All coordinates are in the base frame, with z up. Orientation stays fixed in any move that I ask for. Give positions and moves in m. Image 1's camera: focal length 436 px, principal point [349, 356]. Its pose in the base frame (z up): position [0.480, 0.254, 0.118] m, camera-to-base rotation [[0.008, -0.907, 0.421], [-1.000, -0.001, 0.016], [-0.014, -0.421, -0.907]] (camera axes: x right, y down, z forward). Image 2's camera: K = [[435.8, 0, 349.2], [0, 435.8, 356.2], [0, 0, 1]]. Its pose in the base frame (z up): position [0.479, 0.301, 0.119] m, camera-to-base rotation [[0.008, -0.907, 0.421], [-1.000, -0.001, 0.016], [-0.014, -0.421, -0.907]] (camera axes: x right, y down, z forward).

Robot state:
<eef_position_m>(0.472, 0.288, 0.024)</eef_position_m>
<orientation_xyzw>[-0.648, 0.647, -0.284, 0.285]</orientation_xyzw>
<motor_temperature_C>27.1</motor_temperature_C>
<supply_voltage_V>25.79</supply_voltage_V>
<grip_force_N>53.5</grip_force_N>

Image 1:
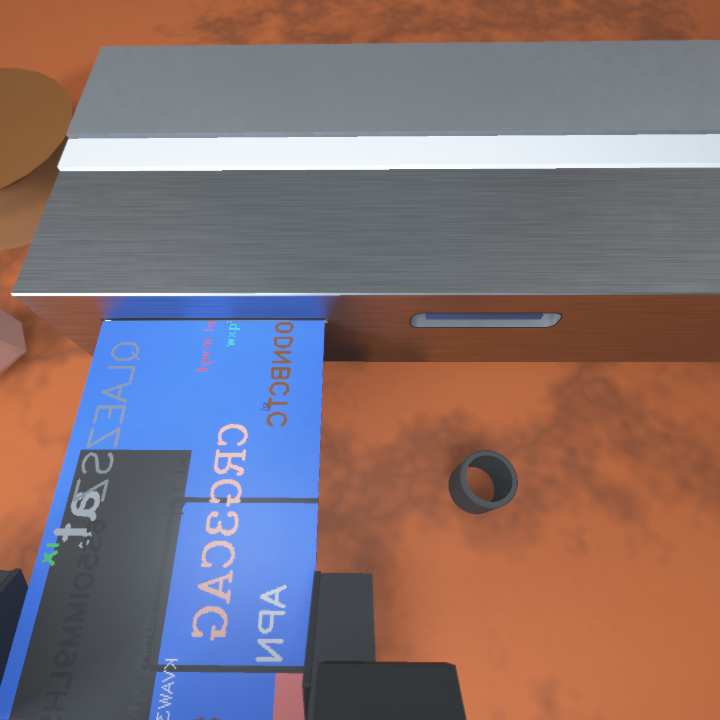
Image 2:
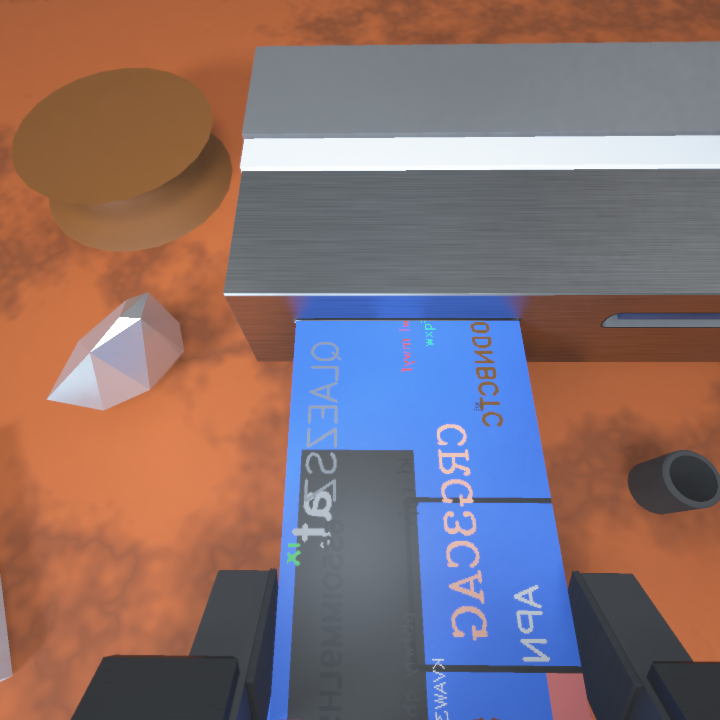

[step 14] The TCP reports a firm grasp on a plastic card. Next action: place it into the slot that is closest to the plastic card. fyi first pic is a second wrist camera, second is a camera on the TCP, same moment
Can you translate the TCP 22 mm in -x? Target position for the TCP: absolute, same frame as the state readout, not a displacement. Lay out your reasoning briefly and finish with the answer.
Now at (0.472, 0.288, 0.024)
Move by (-0.022, 0.000, 0.000)
x: 0.472 - 0.022 = 0.450
y: 0.288 + 0.000 = 0.288
z: 0.024 + 0.000 = 0.024
Final answer: (0.450, 0.288, 0.024)
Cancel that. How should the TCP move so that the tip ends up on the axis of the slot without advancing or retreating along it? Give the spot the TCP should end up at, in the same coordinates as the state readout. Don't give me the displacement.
(0.472, 0.288, 0.024)
